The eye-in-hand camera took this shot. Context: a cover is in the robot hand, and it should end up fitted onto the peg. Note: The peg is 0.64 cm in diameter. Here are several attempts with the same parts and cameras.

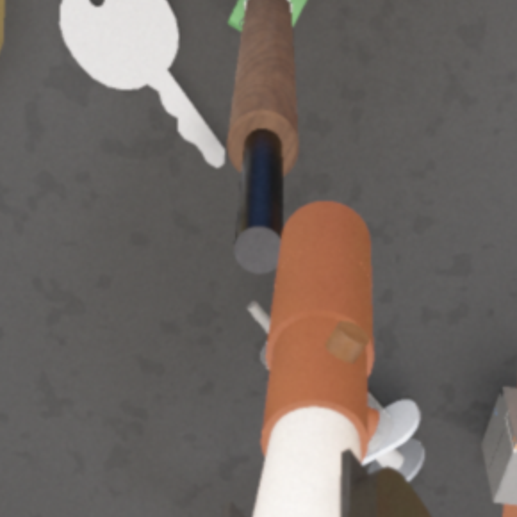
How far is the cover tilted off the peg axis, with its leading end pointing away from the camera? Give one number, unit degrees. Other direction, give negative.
-2.0
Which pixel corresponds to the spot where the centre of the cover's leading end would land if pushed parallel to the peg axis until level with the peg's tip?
(325, 236)

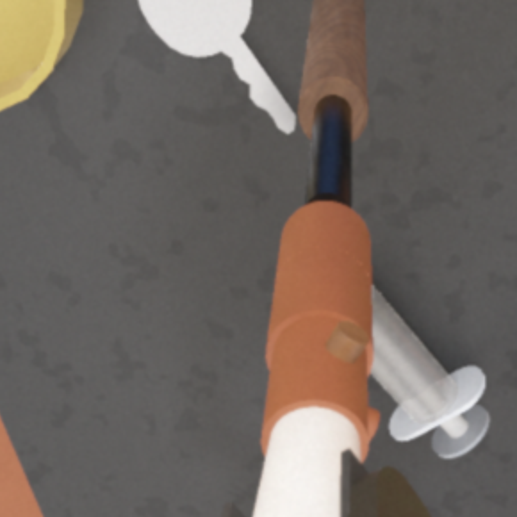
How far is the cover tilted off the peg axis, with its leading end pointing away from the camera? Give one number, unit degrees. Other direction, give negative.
0.0
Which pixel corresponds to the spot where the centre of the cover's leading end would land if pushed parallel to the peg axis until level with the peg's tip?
(327, 215)

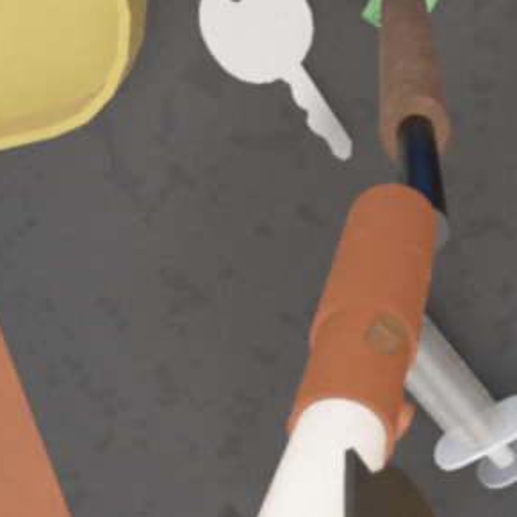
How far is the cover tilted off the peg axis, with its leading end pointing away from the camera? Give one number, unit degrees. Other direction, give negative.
-3.4
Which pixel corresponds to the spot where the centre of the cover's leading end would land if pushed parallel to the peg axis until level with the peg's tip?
(392, 211)

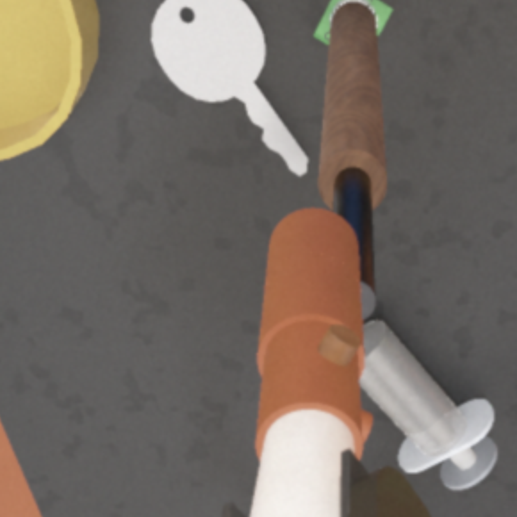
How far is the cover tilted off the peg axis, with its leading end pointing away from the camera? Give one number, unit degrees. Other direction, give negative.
+0.9
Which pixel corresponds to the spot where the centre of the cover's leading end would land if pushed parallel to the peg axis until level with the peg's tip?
(314, 239)

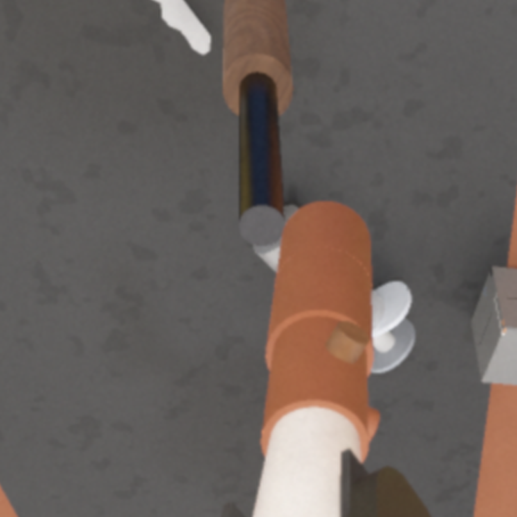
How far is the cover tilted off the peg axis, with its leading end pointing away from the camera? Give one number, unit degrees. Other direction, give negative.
+8.8
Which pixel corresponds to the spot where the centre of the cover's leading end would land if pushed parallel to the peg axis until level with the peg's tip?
(320, 194)
